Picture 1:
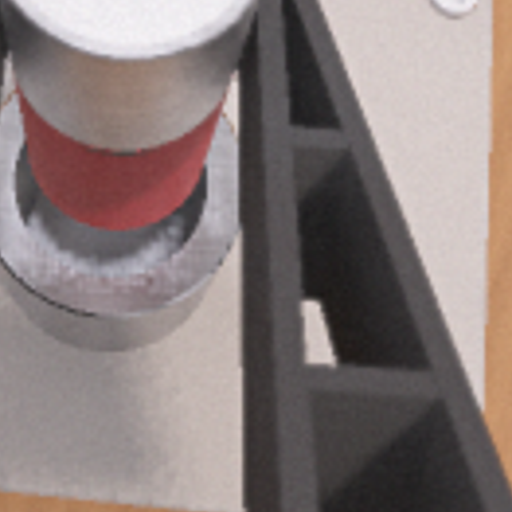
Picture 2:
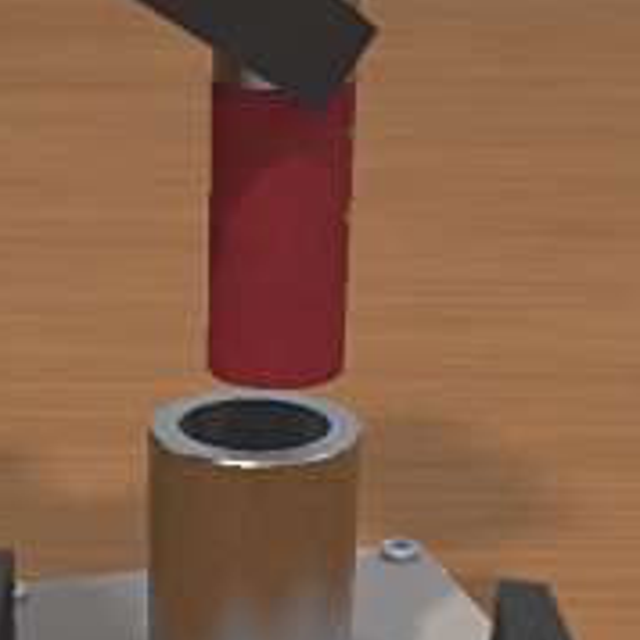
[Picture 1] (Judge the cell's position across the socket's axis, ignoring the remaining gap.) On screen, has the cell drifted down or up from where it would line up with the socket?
Up
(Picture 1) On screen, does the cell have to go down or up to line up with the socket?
Down
